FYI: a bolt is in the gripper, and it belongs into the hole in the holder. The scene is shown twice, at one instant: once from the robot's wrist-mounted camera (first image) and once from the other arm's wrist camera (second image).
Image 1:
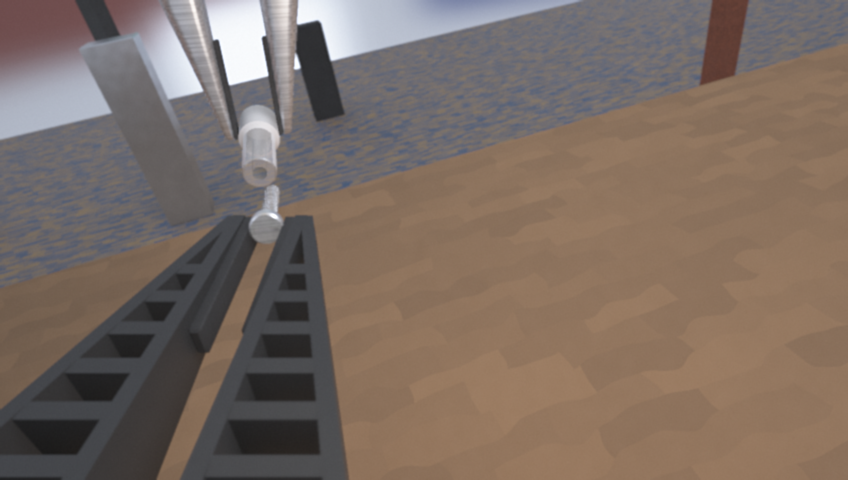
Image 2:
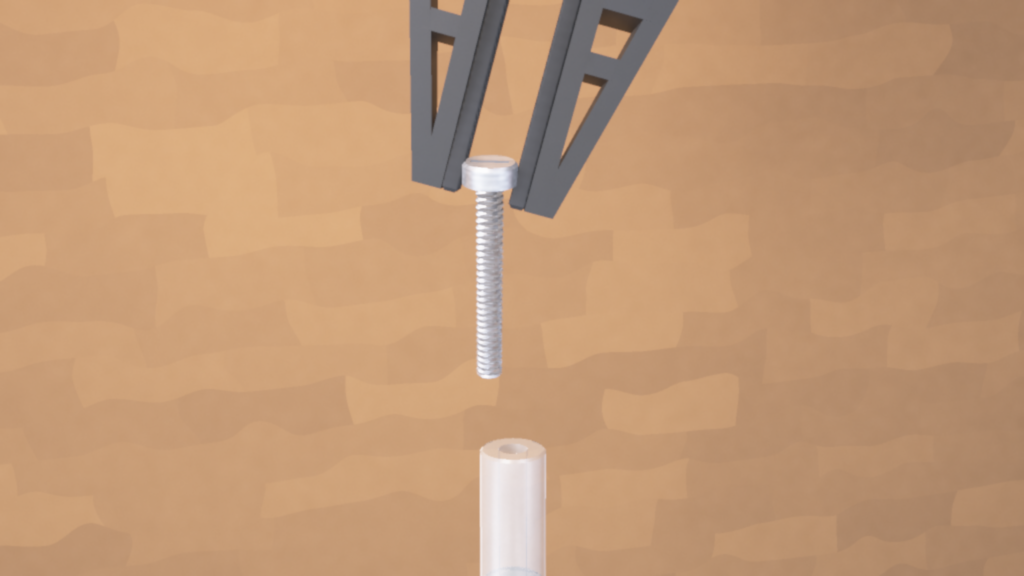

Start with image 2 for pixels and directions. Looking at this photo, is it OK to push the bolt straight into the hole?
Not yet. Tilt the bolt's tail end 16° farther from the camera, pivoting on its leading end. Shift the bolt 3.6 mm right. Then push it straight in.
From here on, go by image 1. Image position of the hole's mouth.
[259, 173]
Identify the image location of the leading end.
[272, 191]
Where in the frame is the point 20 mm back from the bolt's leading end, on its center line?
[269, 212]
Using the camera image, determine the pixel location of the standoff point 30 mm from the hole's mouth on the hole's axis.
[260, 229]
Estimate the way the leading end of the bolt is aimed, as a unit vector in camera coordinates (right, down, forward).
[-0.24, -0.35, 0.91]
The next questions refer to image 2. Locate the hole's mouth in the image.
[512, 448]
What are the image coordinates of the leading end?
[489, 372]
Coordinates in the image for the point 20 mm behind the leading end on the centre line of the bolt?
[489, 250]
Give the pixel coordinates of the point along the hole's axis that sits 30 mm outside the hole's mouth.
[512, 255]
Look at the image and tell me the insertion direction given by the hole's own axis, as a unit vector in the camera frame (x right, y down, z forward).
[0.00, 0.99, 0.14]
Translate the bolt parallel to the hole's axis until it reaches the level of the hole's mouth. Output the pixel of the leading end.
[489, 448]
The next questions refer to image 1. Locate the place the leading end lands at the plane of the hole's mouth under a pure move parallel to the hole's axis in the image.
[271, 171]
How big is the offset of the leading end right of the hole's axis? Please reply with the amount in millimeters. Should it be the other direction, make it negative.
3.5
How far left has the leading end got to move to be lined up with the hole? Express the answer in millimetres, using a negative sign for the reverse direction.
3.5
